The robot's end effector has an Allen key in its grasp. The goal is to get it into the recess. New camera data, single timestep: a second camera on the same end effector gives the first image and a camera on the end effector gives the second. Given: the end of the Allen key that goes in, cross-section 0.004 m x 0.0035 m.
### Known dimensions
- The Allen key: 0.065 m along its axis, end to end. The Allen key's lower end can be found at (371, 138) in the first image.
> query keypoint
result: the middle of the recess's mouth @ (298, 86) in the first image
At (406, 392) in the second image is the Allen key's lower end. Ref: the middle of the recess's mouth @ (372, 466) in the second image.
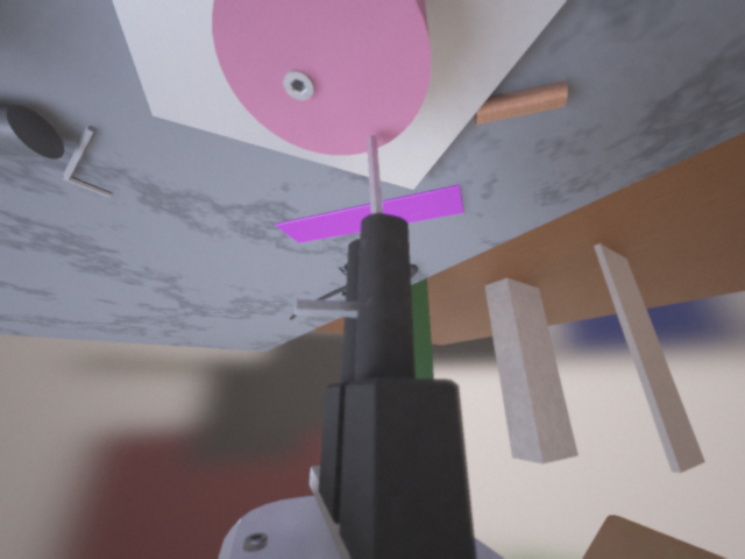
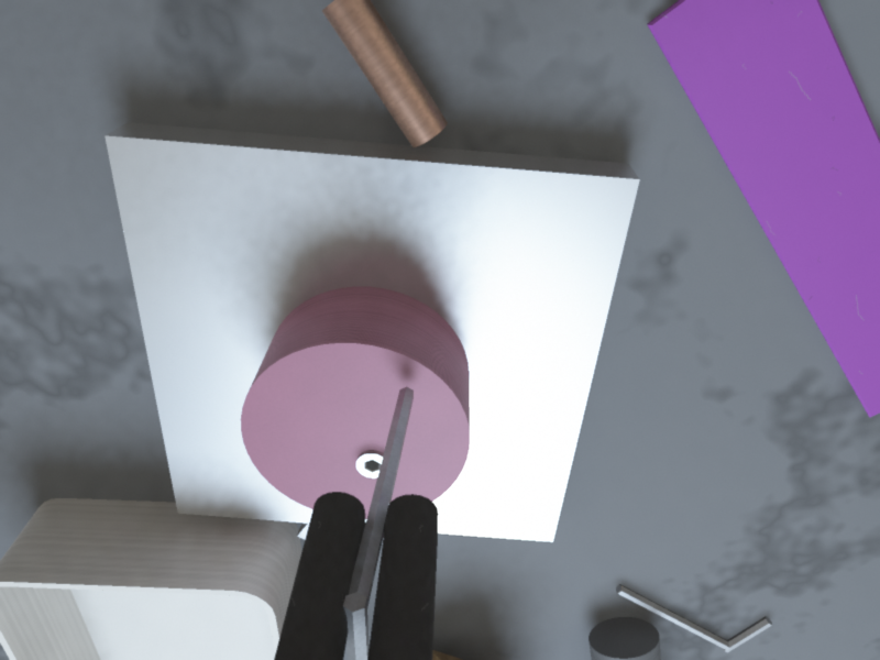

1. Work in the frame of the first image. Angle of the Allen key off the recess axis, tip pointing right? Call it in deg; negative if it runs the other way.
-3.2

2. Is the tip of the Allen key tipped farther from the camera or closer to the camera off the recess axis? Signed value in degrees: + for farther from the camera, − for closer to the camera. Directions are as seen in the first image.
3.0

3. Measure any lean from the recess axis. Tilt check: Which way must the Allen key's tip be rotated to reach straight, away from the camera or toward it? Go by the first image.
The tip must be rotated 3.0° toward the camera.

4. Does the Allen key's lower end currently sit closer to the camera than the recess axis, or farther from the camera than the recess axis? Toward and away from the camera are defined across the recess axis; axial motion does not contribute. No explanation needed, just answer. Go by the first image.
farther

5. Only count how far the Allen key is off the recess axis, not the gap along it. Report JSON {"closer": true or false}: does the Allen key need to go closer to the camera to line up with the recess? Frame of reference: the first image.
{"closer": true}

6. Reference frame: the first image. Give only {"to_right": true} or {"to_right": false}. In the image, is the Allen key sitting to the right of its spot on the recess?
{"to_right": true}
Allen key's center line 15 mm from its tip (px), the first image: (374, 170)
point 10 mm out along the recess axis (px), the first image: (294, 109)
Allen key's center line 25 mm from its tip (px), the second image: (391, 458)
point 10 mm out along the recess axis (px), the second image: (367, 493)
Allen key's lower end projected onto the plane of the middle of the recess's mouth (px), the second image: (407, 389)
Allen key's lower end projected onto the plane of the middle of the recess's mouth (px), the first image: (371, 135)

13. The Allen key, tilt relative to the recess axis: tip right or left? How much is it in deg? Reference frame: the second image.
3.7° right

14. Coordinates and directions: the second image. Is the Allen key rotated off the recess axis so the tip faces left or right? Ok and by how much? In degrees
3.7° right
